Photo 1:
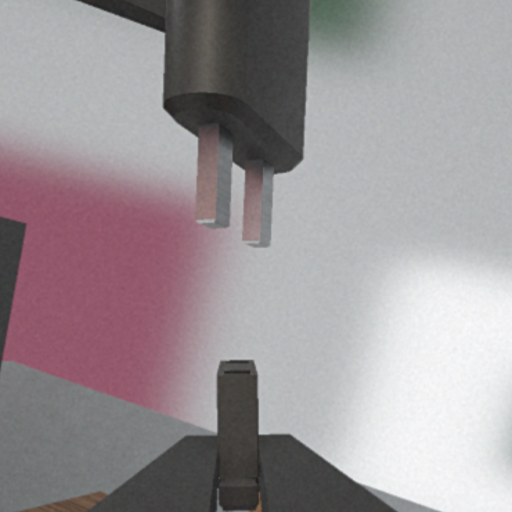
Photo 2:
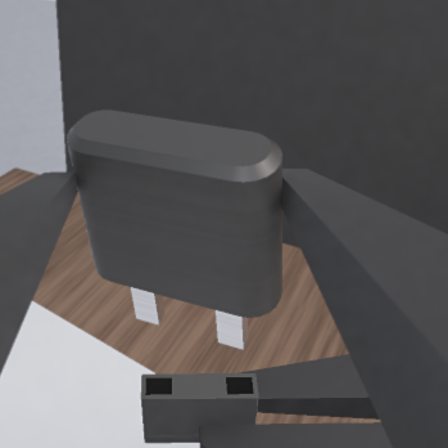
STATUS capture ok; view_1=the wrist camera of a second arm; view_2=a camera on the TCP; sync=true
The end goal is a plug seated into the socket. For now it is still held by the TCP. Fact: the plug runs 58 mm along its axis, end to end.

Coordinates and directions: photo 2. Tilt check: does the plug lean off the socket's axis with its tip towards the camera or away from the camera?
Towards
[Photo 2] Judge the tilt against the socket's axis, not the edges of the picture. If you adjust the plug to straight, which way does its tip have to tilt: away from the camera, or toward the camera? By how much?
Away from the camera, 3.0 degrees
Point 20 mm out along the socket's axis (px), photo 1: (235, 263)
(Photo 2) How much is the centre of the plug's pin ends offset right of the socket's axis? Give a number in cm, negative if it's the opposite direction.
-0.2
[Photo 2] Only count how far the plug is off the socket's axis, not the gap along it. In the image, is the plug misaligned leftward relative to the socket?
Yes
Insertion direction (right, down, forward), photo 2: [0.02, 0.81, 0.59]
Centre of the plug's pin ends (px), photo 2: (191, 328)
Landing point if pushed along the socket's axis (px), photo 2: (190, 385)
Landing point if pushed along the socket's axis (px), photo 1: (238, 365)
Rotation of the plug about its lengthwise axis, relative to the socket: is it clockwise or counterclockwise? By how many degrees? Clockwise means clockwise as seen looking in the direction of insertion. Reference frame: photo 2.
22.9° clockwise
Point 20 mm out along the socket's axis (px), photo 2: (199, 342)
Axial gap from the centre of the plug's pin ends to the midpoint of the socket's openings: 2.5 cm
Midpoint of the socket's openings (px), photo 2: (199, 386)
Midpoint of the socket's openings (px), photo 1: (237, 366)
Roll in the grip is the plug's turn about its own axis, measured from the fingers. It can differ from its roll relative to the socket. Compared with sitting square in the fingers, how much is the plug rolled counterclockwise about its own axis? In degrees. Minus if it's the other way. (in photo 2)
-23.1
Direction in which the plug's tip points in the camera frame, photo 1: [-0.04, 1.00, 0.05]
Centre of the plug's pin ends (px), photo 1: (236, 236)
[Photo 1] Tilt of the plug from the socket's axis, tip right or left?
Left
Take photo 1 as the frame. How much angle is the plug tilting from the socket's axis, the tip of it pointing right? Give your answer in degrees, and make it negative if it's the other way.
-3.2
